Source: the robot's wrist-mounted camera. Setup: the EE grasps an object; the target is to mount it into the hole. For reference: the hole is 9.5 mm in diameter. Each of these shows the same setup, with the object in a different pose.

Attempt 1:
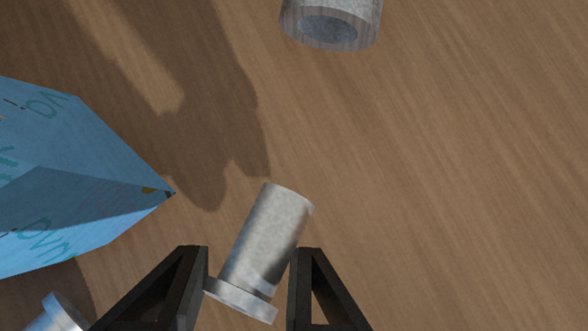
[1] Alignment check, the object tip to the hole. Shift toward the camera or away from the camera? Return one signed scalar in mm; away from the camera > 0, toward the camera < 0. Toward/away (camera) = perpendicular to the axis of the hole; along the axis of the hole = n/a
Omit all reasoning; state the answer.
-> -1.5

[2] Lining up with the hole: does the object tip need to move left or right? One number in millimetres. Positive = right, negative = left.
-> 0.8
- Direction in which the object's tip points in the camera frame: [0.41, -0.85, 0.33]

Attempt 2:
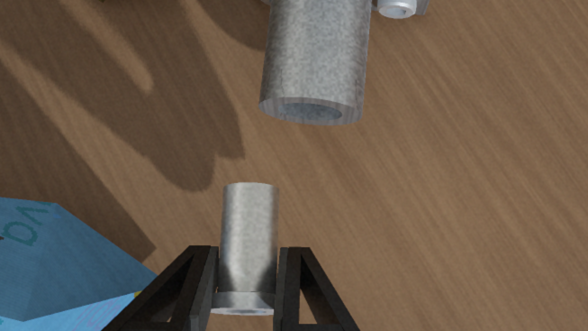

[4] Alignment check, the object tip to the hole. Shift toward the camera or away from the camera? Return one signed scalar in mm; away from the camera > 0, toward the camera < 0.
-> -0.8

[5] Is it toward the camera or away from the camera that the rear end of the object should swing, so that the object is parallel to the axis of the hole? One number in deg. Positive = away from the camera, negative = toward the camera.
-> 5

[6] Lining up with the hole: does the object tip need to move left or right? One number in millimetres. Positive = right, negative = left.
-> 7.2
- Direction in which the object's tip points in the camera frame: [0.01, -0.93, 0.36]

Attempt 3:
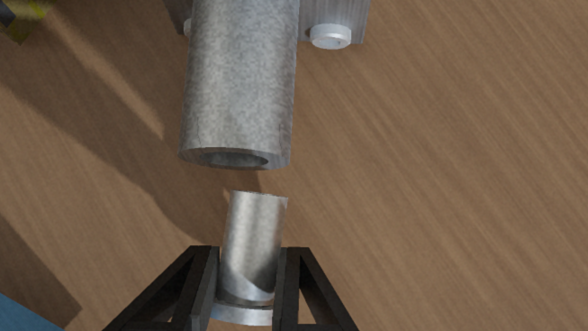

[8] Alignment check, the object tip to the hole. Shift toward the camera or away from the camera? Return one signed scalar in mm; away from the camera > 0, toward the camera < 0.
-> -3.3

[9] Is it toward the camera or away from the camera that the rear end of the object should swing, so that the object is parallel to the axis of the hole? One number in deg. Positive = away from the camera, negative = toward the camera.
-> -11

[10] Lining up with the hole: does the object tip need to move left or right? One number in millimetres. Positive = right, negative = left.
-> -3.9
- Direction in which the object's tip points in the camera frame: [0.14, -0.98, 0.11]

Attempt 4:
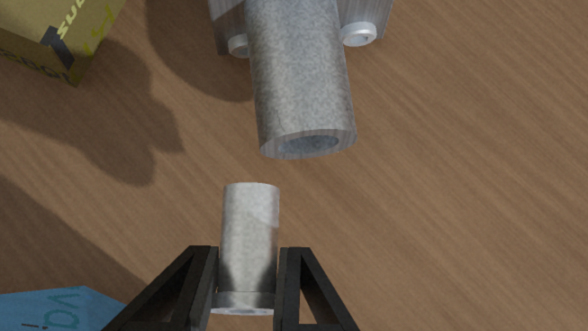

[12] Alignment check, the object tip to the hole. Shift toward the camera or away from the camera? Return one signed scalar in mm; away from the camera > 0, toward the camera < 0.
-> 6.5

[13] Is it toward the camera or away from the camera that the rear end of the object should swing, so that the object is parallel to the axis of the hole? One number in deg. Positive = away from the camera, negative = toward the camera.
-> 0

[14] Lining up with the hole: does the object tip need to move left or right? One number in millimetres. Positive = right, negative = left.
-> 9.2
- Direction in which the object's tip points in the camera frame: [0.01, -0.93, 0.36]

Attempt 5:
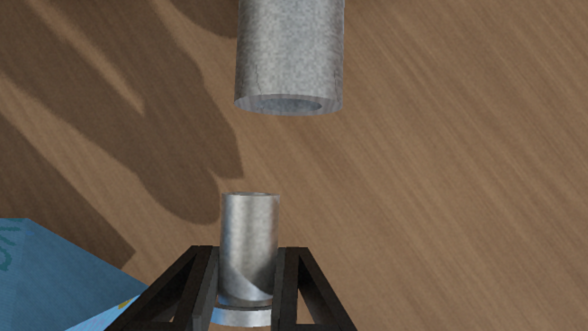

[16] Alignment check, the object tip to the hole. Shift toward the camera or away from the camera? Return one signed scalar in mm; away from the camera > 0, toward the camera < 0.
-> -1.7

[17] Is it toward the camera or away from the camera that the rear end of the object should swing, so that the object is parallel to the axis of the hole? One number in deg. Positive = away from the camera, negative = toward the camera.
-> -9

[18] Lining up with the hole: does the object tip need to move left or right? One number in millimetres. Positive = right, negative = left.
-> 4.7
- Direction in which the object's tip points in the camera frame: [0.03, -1.00, 0.07]

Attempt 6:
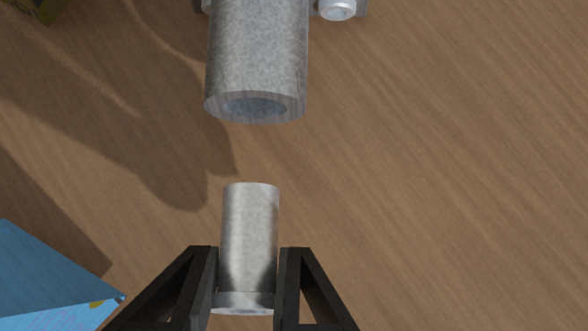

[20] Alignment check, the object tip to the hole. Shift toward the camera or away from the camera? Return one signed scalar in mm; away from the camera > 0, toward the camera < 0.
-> 0.0

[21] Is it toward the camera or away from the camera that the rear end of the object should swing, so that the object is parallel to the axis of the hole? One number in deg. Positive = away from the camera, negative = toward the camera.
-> 0

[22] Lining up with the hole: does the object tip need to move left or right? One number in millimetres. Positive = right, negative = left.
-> 0.0
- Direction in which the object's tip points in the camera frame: [0.01, -0.93, 0.36]

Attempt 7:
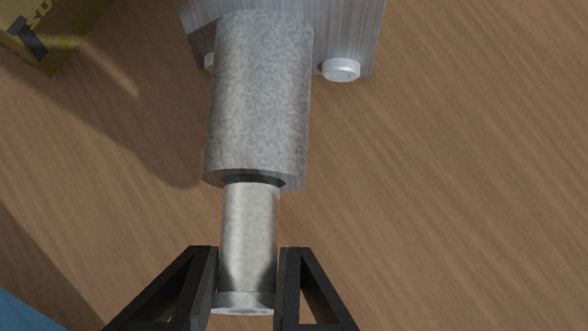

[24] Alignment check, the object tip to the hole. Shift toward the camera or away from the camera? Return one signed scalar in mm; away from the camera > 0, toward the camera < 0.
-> 2.6

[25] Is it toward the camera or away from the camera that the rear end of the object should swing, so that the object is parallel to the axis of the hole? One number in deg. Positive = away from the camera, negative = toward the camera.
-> 1

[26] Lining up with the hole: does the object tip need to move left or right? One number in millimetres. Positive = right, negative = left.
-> 0.2
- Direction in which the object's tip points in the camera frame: [0.01, -0.93, 0.36]

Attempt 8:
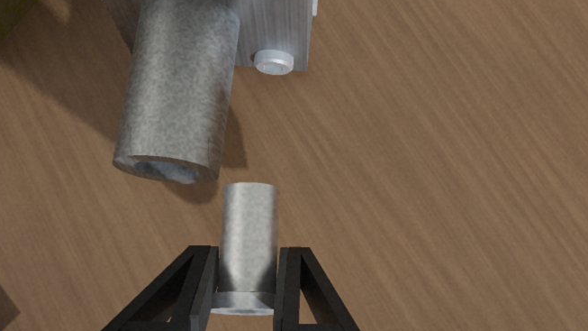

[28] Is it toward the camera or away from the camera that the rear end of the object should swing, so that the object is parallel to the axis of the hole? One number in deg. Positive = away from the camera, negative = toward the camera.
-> 1

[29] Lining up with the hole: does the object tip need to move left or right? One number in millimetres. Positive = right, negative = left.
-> -12.4
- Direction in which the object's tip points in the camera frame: [0.01, -0.93, 0.36]
